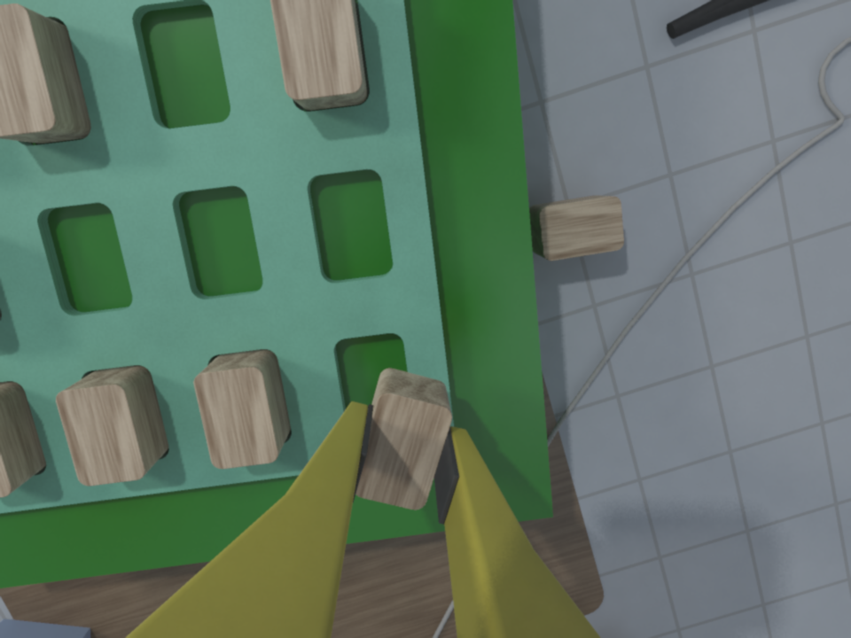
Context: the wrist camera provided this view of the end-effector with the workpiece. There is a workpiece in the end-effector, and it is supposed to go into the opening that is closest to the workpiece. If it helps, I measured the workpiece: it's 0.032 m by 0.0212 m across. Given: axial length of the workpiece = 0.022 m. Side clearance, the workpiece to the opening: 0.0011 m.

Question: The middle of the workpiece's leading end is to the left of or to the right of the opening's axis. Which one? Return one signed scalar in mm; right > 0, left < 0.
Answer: +10
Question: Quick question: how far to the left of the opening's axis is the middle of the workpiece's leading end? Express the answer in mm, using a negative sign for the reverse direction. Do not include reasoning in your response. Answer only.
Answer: -10
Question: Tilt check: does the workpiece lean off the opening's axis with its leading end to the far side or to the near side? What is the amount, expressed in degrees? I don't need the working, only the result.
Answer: 0°
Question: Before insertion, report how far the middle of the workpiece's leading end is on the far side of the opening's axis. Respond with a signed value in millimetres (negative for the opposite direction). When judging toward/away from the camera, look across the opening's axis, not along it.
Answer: +6
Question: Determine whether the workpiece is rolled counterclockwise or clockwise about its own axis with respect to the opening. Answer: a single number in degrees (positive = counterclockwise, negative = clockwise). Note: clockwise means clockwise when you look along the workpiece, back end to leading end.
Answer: -23
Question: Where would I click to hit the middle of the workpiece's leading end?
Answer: (402, 421)
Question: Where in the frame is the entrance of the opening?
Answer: (374, 384)
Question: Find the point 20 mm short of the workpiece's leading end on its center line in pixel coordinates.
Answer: (402, 449)
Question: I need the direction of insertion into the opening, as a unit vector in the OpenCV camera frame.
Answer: [-0.04, -0.22, 0.97]
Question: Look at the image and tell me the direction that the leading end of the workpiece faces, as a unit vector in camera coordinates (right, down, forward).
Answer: [-0.04, -0.22, 0.97]
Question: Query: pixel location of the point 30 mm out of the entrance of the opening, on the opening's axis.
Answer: (369, 419)
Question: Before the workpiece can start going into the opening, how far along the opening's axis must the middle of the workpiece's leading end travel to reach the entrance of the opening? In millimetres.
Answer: 16 mm
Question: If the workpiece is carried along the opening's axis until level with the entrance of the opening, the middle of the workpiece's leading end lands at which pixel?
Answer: (402, 402)
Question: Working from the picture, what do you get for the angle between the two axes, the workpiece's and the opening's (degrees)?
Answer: 0°
